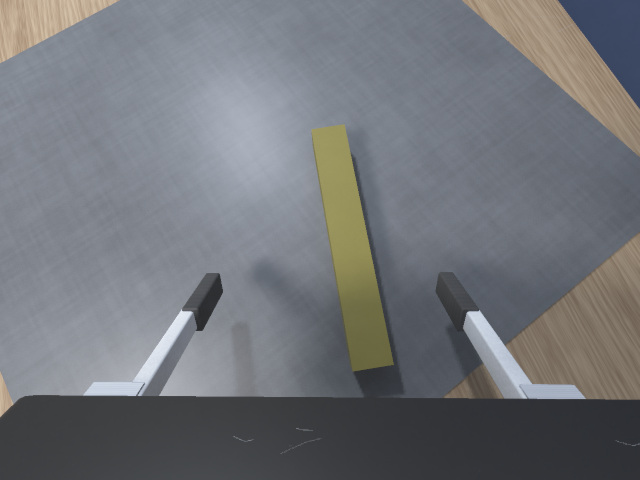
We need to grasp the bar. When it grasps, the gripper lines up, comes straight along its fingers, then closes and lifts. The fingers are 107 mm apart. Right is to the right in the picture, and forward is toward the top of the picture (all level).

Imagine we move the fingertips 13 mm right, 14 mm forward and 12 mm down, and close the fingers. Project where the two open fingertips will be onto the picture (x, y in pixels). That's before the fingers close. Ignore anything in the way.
[254, 259] and [450, 258]

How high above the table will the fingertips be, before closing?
13 mm

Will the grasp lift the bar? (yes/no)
yes

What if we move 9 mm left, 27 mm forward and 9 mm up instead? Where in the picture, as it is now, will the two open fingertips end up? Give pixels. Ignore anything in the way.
[202, 227] and [418, 225]

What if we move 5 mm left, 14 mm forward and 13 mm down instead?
[222, 259] and [416, 258]

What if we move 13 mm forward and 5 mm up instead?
[220, 256] and [438, 254]

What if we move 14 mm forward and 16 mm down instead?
[233, 261] and [424, 260]

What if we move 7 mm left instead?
[208, 282] and [422, 282]
